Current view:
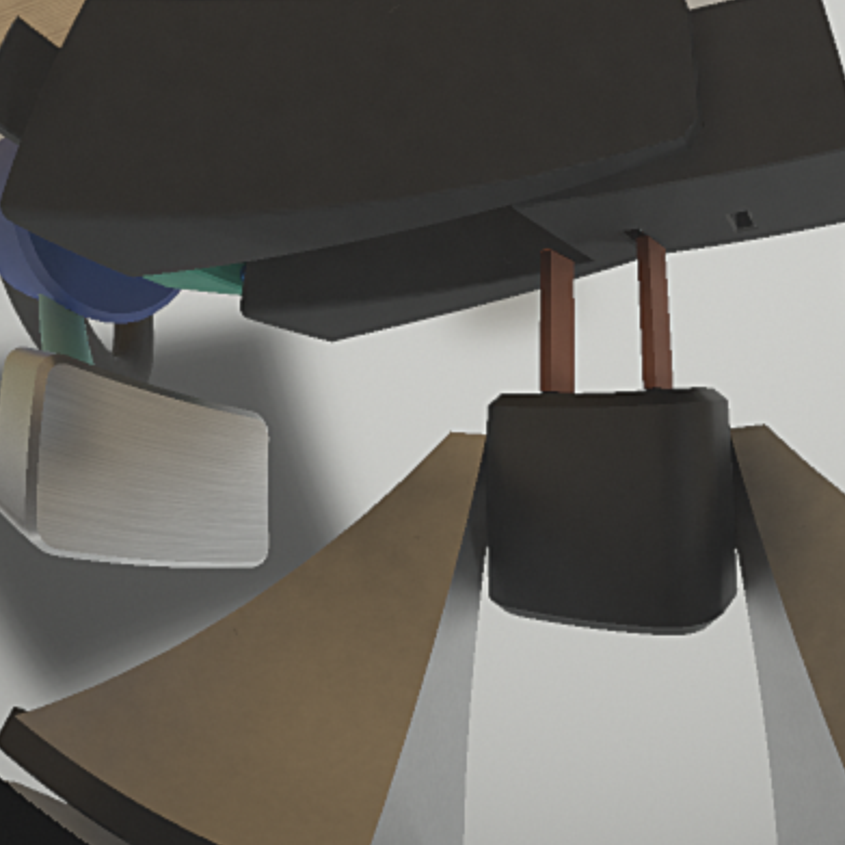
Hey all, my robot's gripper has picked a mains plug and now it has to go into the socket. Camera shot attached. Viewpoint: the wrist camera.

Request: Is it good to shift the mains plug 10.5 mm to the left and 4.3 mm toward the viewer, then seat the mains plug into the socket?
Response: No. That move goes the wrong way. Twist the mains plug 3 degrees clockwise, as seen from its rear end. Shift the mains plug 10.5 mm to the right and 4.3 mm toward the viewer. Then slide it straight in.

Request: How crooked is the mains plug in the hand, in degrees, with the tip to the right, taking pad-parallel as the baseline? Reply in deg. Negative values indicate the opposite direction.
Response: 0

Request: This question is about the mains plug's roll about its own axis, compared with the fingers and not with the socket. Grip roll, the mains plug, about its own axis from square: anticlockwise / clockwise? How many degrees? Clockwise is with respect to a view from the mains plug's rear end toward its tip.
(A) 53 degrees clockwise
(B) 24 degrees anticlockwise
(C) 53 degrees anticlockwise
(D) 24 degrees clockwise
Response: B

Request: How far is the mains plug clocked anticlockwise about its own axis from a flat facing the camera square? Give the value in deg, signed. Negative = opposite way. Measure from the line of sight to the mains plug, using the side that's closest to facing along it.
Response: 24

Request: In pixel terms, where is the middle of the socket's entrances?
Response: (688, 231)

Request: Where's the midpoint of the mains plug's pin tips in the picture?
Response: (602, 247)

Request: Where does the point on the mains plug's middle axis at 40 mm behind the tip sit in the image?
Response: (611, 568)

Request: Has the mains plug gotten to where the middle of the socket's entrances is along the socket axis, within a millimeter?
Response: Yes

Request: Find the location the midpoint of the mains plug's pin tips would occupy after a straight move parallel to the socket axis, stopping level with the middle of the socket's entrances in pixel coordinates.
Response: (602, 246)

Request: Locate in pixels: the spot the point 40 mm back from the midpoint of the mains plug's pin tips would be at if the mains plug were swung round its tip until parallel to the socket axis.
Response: (611, 568)
